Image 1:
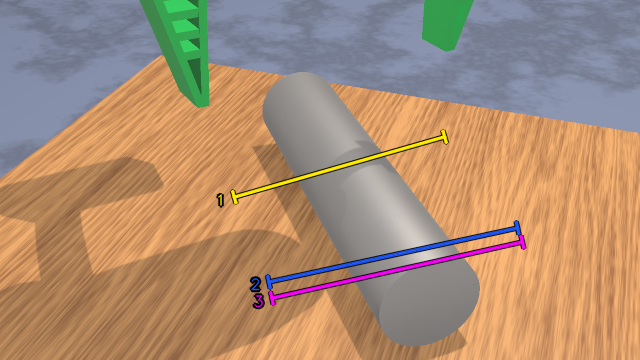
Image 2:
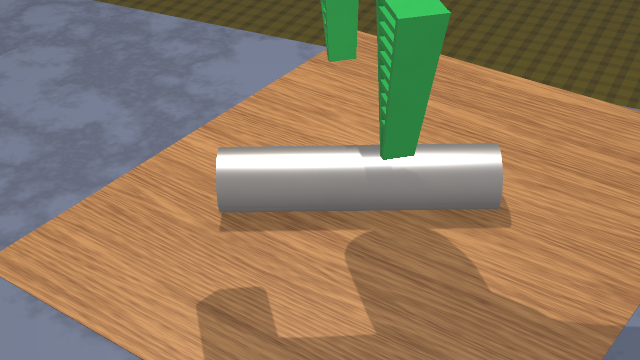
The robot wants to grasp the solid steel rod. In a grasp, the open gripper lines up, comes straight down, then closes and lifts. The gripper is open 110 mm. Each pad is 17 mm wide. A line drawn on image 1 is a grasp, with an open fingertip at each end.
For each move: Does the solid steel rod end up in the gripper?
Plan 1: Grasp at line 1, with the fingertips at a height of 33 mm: No
